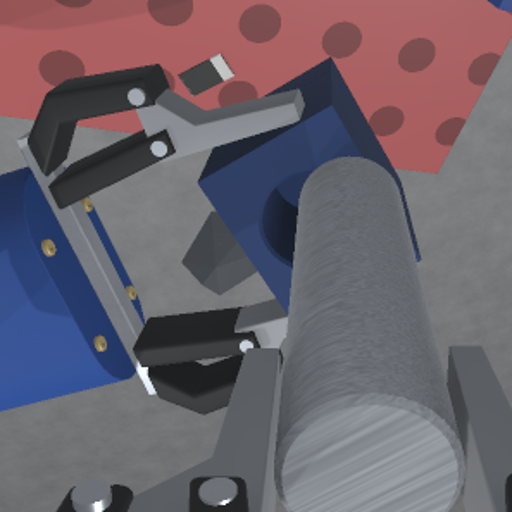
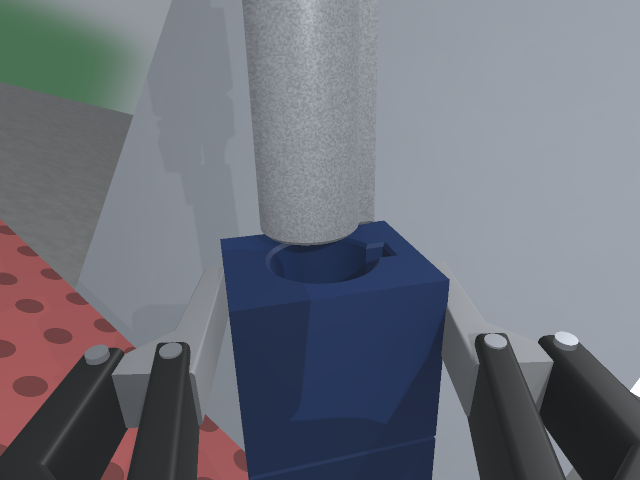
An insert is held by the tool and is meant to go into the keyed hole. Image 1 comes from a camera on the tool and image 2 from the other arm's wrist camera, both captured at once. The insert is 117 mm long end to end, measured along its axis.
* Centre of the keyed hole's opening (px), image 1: [312, 222]
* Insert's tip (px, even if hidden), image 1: [350, 204]
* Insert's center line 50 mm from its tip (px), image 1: [355, 281]
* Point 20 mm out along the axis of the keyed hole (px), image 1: [310, 250]
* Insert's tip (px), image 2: [309, 227]
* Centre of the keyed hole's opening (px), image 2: [322, 257]
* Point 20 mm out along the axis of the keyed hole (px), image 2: [320, 185]
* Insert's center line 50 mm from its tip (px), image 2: [302, 40]
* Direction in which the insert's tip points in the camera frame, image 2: [0.03, 0.92, 0.38]
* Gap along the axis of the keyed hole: 3.9 mm
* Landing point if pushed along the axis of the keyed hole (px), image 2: [310, 240]
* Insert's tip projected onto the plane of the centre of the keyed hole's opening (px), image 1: [349, 199]
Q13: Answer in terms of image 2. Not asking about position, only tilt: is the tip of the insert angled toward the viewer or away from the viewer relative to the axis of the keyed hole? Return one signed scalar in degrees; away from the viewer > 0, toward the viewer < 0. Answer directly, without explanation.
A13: 0.0
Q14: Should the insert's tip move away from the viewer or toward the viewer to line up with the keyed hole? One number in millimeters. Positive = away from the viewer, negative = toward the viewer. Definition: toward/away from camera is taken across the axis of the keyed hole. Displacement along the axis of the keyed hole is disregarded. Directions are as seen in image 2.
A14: -12.2
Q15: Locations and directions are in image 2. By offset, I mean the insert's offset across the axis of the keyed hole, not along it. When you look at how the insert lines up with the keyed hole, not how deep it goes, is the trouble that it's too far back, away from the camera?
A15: Yes
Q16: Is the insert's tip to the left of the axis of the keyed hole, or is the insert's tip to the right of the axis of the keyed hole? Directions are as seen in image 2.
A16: Left
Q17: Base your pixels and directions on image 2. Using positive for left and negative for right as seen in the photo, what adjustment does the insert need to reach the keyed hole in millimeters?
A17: -3.3 mm
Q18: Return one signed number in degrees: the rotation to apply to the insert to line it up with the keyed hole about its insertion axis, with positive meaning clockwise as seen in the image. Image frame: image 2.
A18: 2.2
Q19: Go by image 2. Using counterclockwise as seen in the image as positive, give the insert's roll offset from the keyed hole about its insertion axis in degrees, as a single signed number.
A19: 2.2
